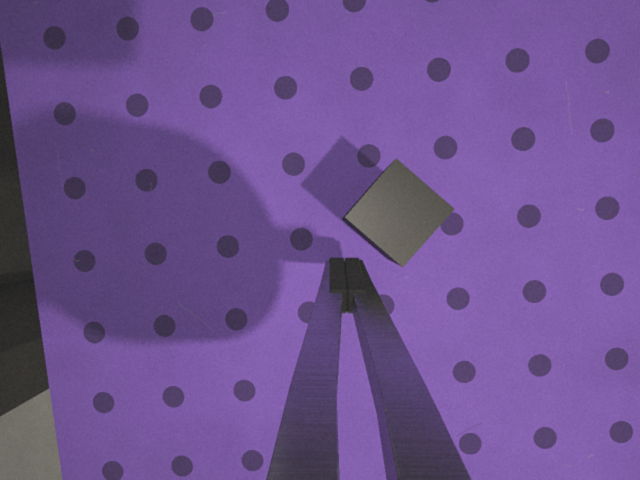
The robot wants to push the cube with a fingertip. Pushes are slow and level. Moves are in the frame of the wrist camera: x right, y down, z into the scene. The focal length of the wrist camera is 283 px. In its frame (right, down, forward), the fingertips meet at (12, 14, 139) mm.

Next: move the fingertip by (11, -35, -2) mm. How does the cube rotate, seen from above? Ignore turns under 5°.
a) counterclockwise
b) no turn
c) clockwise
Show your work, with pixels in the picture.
The push goes from (344, 267) to (366, 195).
In the picture, it goes mostly up.
The center of mass is at (390, 214).
The push's line passes left of the center of mass.
Pushing up, left of the center of mass, turns it clockwise.
Answer: c

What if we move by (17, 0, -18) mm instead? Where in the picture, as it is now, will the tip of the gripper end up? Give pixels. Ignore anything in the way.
(387, 271)
